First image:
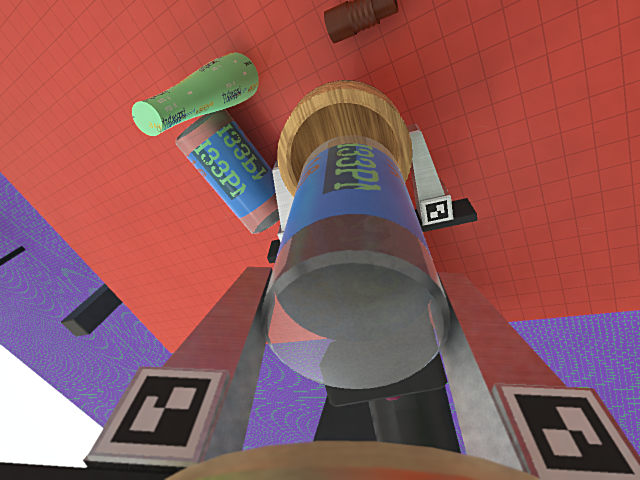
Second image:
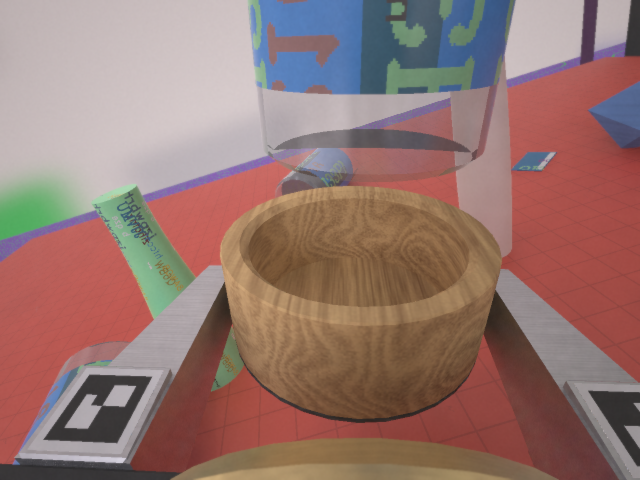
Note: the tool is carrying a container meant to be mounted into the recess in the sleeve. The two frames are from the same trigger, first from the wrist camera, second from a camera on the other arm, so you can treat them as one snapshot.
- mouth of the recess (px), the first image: (344, 160)
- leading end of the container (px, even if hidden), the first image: (350, 183)
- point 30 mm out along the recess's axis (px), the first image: (343, 183)
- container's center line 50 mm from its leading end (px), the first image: (351, 239)
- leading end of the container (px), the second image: (369, 149)
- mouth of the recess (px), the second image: (356, 232)
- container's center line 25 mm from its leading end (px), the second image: (375, 17)
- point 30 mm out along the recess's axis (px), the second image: (359, 113)
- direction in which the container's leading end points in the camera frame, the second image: [0.02, 0.87, 0.48]
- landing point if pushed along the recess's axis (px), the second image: (365, 239)
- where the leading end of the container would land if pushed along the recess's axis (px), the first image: (349, 166)

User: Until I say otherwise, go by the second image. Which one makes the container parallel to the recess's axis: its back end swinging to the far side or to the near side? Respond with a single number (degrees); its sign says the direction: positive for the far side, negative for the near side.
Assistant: 0

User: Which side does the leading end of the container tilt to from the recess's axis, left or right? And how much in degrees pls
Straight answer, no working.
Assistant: 0°

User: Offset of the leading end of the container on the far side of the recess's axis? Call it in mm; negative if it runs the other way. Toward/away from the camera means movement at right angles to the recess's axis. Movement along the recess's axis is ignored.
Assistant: -4

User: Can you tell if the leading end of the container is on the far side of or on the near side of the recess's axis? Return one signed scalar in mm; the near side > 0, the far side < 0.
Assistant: 4

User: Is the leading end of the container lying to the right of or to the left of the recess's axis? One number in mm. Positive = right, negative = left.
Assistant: 2

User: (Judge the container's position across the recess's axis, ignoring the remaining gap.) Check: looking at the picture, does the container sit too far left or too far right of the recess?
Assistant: Too far right
